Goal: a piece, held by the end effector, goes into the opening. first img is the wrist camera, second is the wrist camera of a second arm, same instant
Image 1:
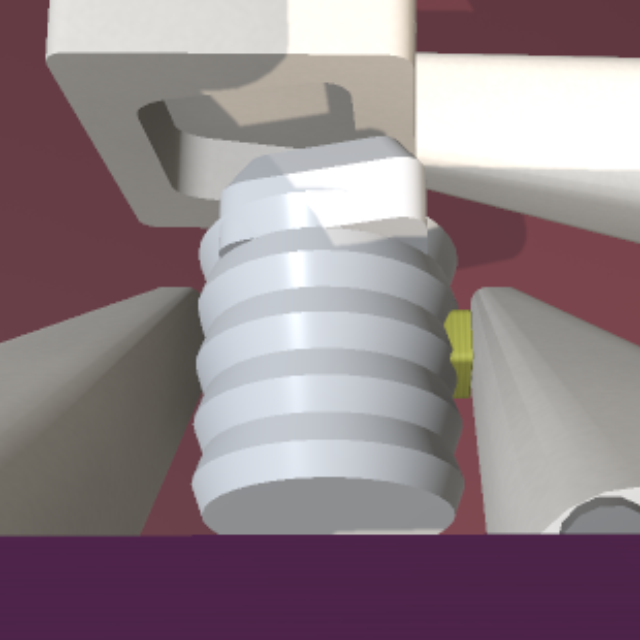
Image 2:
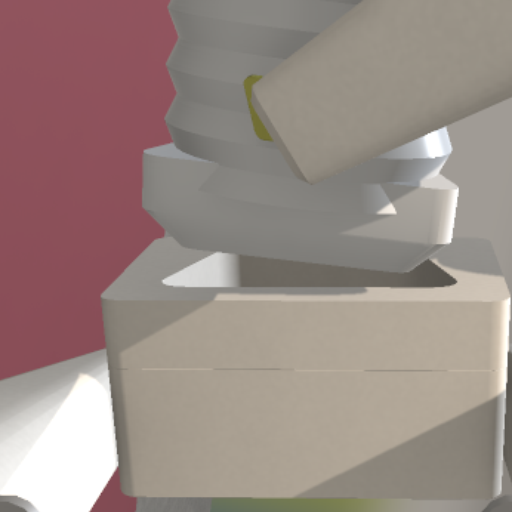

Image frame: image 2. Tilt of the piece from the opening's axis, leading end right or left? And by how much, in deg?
left, 6 degrees
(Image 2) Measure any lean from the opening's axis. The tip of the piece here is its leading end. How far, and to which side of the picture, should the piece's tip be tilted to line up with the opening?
6° to the right
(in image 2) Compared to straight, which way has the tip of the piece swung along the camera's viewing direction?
Away from the camera
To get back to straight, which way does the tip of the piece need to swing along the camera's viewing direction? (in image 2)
Toward the camera
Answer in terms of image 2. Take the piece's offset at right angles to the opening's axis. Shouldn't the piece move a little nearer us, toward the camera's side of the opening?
No
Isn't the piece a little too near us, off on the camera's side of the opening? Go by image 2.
Yes
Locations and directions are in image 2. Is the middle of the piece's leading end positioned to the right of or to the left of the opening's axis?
left
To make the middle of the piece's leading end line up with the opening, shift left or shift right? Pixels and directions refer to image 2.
right
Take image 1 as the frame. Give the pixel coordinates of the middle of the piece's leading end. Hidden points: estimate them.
(329, 199)
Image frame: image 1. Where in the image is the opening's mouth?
(257, 154)
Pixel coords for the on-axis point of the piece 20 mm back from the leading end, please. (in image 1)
(329, 391)
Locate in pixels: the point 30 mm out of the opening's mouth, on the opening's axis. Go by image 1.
(247, 455)
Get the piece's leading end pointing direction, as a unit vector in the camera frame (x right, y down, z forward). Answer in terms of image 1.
[-0.03, -0.94, 0.33]
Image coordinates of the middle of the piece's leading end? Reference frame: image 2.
(300, 243)
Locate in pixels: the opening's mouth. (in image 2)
(314, 265)
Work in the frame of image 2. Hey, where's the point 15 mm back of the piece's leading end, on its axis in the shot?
(311, 109)
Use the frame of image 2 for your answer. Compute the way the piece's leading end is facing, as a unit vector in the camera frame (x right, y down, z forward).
[-0.11, 0.91, 0.39]
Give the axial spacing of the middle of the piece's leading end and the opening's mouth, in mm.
4.3 mm
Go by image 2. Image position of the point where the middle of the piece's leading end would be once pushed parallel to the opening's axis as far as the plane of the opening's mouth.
(301, 280)
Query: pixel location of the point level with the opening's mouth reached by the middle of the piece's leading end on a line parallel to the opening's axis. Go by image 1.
(330, 158)
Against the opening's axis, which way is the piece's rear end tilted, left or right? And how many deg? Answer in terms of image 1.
right, 1 degree
